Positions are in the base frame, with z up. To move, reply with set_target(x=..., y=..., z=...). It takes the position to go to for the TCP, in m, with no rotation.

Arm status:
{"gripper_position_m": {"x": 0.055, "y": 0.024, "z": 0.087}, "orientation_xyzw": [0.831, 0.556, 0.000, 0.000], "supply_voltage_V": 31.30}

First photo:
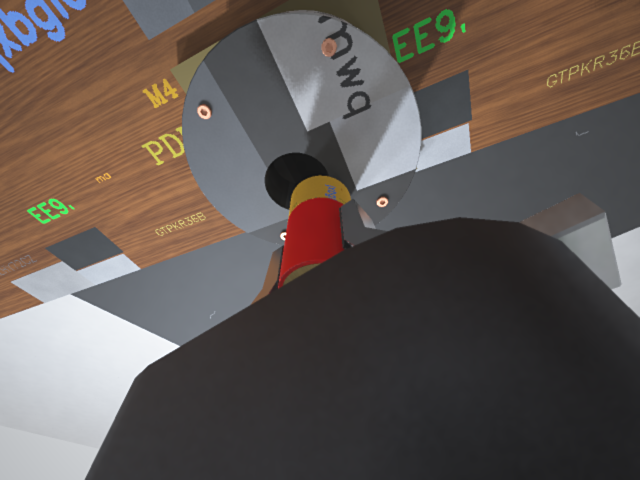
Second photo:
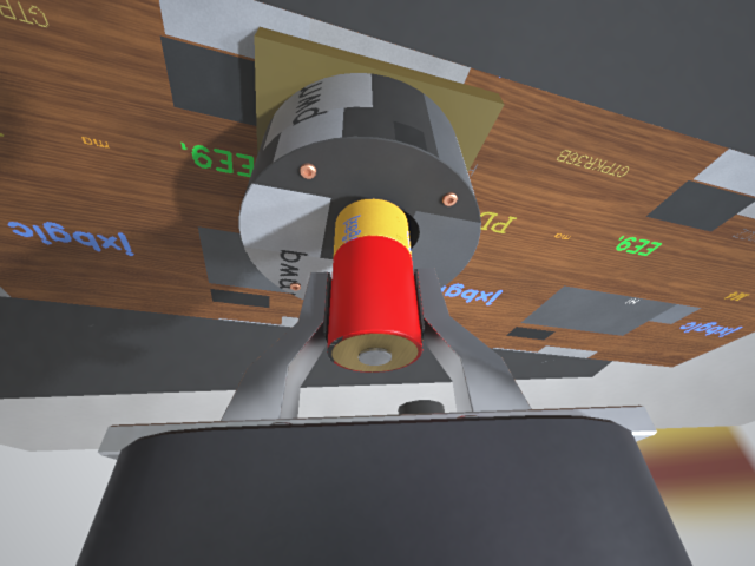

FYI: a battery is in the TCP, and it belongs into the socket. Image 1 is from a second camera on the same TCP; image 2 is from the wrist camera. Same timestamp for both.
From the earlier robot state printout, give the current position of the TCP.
{"x": 0.055, "y": 0.024, "z": 0.087}
